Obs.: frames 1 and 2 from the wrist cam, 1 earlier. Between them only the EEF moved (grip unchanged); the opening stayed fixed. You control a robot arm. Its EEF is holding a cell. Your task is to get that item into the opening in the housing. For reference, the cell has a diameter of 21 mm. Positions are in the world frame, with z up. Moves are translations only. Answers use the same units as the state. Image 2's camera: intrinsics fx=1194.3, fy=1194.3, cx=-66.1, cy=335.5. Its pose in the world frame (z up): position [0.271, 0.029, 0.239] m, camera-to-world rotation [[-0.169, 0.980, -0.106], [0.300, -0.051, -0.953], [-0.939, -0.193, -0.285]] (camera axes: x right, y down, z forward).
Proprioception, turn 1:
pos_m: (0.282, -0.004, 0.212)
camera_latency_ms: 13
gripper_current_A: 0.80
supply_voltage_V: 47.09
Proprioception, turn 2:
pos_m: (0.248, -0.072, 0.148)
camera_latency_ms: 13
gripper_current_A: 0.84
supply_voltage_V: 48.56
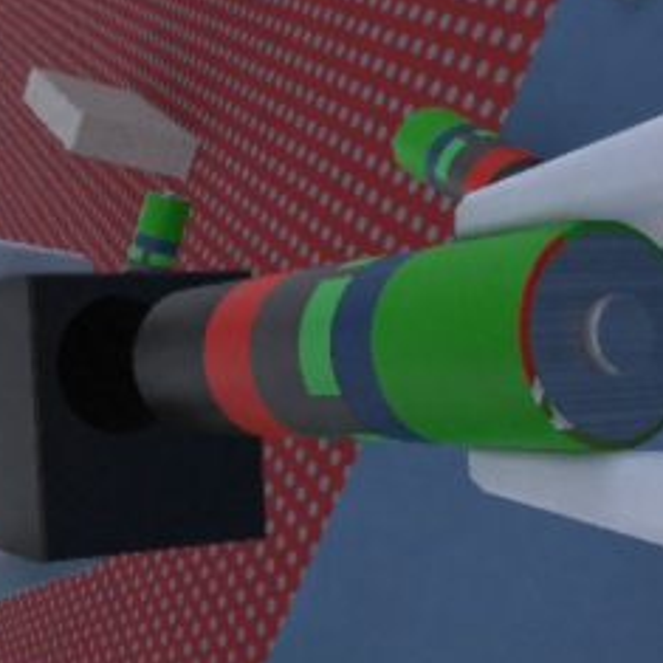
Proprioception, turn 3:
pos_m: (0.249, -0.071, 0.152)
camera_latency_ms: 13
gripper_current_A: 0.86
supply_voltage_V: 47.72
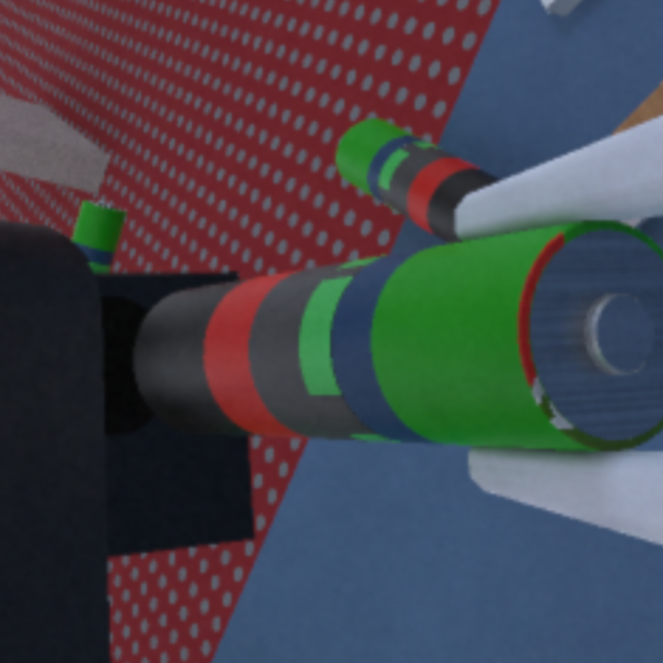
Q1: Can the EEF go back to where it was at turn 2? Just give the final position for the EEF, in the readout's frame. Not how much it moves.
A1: (0.248, -0.072, 0.148)
